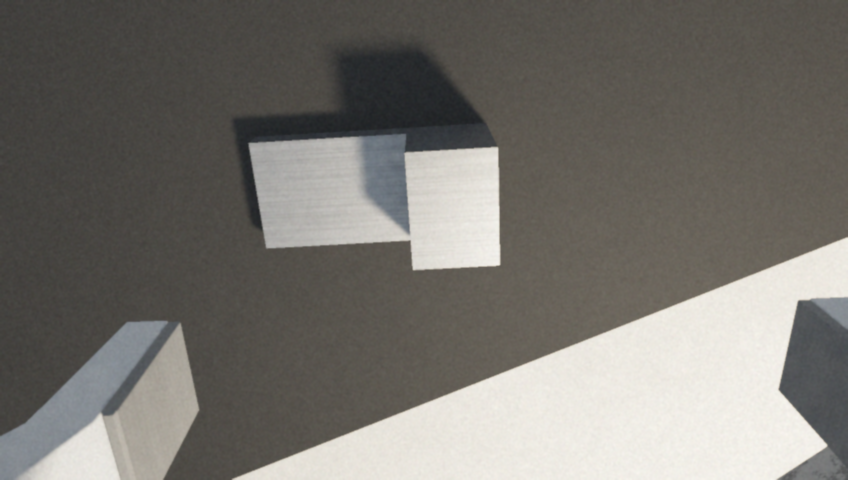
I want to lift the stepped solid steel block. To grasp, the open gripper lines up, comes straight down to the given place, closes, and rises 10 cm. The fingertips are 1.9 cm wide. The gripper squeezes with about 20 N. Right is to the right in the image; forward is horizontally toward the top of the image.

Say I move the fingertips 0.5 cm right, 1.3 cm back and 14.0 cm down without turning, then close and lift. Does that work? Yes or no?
Yes

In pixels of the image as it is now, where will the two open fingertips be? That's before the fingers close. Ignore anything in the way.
(327, 194) and (598, 184)

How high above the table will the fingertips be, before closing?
1.5 cm

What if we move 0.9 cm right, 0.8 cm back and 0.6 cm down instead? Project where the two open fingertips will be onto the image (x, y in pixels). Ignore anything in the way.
(251, 384) and (804, 365)

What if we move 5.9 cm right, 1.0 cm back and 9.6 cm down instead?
(470, 226) and (797, 214)

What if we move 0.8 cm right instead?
(234, 366) and (829, 345)

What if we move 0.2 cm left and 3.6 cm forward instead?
(144, 175) and (822, 150)
